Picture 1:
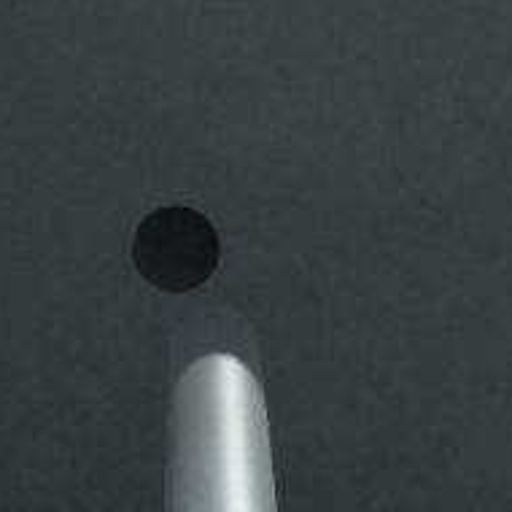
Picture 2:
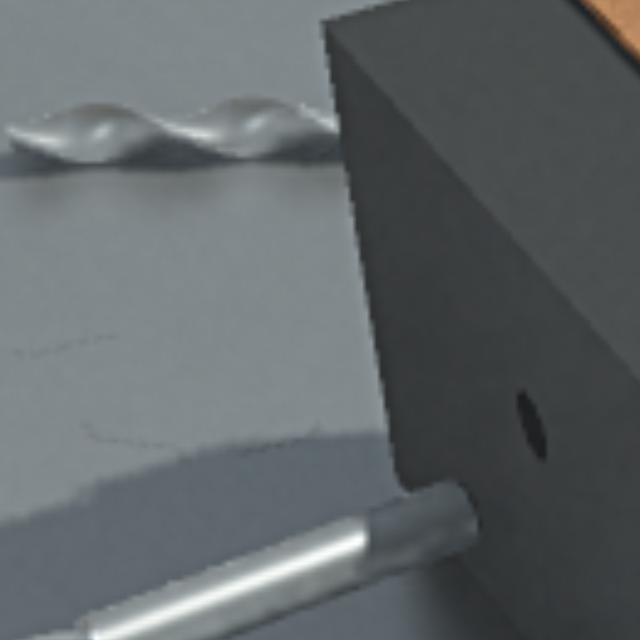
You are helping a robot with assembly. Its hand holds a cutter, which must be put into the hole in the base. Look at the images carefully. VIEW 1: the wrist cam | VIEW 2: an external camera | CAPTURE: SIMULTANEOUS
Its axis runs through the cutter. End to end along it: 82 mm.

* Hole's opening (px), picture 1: (176, 248)
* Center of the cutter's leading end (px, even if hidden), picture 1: (213, 345)
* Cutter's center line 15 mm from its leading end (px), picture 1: (217, 434)
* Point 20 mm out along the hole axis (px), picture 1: (141, 349)
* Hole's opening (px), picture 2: (532, 425)
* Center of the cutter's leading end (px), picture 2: (467, 509)
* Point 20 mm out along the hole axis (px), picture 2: (321, 490)
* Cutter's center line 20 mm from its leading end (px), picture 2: (265, 586)
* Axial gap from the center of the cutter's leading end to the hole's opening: 8.2 mm
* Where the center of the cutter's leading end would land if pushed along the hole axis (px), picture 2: (553, 482)
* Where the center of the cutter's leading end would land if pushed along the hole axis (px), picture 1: (223, 304)
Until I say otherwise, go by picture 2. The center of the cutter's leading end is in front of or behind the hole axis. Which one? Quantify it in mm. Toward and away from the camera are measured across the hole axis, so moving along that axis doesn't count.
0.9 mm in front
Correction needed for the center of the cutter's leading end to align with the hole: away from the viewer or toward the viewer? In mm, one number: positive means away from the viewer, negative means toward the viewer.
0.9
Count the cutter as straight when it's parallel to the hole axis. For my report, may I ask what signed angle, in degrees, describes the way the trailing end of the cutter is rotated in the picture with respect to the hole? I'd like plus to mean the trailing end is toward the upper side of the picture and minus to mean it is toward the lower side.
-3°
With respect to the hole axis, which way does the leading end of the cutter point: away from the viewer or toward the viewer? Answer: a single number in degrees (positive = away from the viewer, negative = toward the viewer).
5
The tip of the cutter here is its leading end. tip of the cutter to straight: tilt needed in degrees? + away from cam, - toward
-5°
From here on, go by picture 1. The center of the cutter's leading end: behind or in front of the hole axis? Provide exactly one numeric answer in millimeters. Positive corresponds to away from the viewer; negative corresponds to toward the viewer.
3.0
